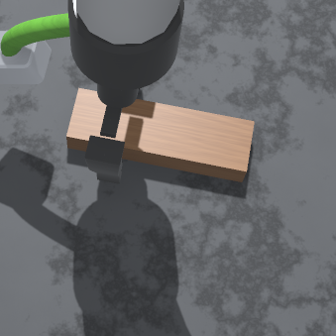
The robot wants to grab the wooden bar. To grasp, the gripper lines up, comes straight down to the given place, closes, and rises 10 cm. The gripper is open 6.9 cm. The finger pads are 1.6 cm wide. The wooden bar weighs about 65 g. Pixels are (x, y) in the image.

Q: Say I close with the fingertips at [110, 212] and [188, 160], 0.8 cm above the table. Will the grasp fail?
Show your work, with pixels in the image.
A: Way in: a finger hits the wooden bar at [183, 145].
Answer: Yes.
